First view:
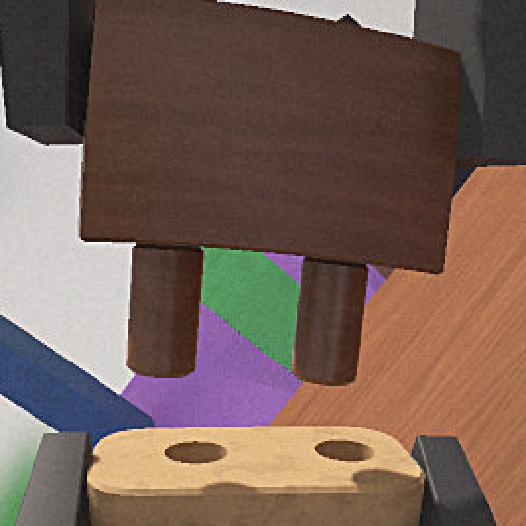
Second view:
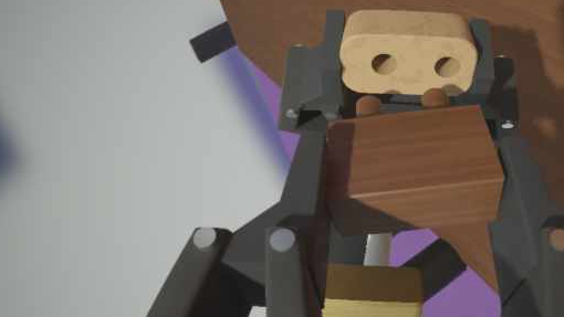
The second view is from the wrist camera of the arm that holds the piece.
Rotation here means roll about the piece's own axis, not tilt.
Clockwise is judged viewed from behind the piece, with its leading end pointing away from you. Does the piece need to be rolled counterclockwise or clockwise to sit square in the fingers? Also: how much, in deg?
clockwise, 8°
